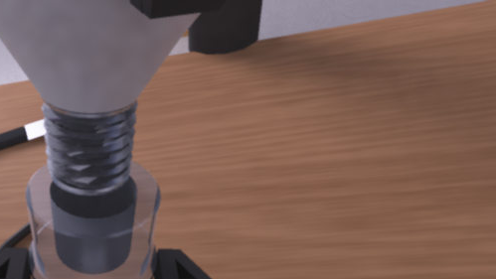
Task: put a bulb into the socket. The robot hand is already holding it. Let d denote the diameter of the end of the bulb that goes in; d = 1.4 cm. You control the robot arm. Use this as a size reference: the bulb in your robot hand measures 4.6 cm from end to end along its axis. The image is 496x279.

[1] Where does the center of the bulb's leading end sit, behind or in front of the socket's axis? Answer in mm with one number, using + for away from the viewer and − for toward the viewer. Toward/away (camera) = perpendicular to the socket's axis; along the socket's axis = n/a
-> +2.3
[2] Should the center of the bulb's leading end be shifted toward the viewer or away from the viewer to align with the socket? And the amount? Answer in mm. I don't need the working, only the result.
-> 2.3 mm toward
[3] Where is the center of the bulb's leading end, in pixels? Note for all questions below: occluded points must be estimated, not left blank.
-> [89, 171]
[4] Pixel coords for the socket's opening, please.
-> [93, 188]
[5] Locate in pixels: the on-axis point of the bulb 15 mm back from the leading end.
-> [89, 81]
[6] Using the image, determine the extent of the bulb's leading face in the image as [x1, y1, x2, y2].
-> [49, 149, 129, 197]
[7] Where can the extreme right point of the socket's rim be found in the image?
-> [137, 189]
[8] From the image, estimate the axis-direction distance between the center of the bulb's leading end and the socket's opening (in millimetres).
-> 1.8
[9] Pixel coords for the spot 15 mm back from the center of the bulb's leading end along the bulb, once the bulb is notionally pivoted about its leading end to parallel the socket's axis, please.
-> [89, 81]
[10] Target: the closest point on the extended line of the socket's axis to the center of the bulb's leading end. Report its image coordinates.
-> [93, 180]
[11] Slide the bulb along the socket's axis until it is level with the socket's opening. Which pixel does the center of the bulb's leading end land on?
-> [89, 180]
